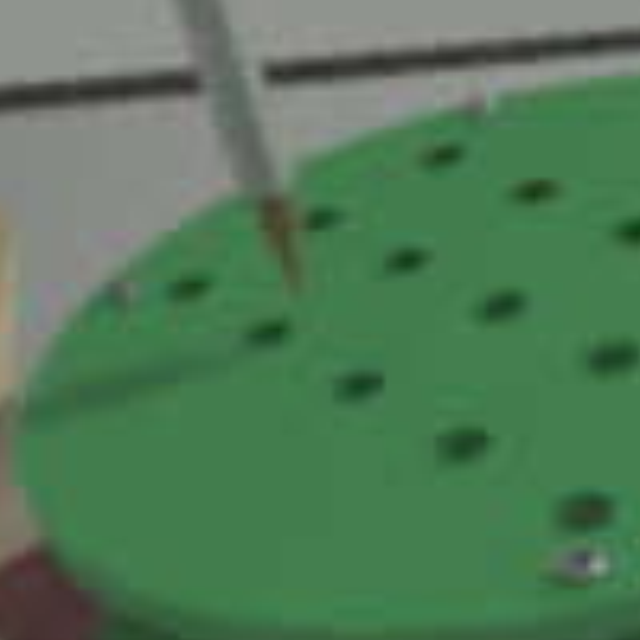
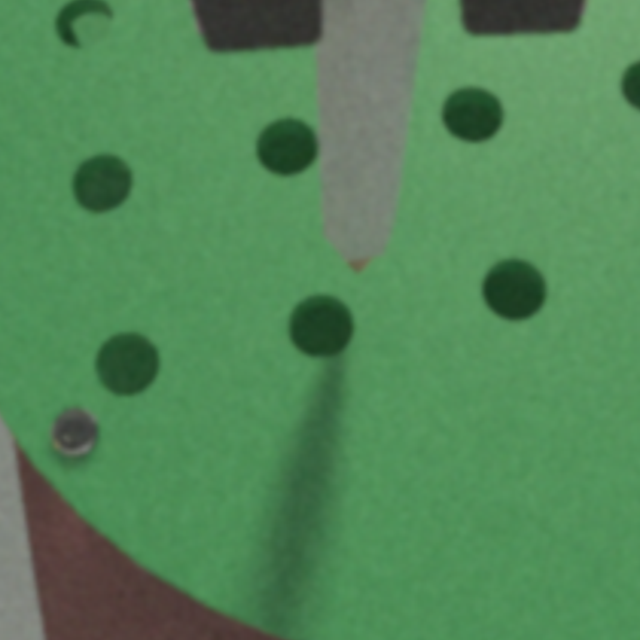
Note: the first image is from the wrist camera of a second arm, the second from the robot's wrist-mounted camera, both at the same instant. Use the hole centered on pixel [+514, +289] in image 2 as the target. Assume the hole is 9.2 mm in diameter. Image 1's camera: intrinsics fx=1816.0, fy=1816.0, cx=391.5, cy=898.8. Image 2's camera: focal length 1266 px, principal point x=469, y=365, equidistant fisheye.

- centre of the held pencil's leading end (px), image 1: x=302, y=298
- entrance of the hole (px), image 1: x=356, y=386
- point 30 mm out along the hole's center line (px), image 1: x=306, y=194
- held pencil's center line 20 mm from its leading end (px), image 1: x=264, y=179
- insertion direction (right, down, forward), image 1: [0.22, 0.69, 0.69]
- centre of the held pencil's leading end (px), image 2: x=357, y=270
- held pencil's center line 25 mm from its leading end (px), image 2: x=360, y=212
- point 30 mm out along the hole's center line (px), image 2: x=541, y=212
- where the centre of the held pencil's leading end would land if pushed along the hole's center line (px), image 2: x=357, y=283
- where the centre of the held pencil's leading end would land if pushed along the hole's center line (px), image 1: x=311, y=331
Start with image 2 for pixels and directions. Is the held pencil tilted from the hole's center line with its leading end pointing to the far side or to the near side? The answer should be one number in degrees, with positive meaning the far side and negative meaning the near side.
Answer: 2
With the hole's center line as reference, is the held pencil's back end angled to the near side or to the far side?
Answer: near side
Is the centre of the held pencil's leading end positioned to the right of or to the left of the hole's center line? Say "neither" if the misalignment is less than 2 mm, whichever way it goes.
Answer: left
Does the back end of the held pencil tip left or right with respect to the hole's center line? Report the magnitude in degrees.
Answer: right, 2°
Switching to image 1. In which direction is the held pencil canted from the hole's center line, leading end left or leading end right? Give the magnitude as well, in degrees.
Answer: right, 2°
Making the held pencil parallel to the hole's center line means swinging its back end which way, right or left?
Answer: right
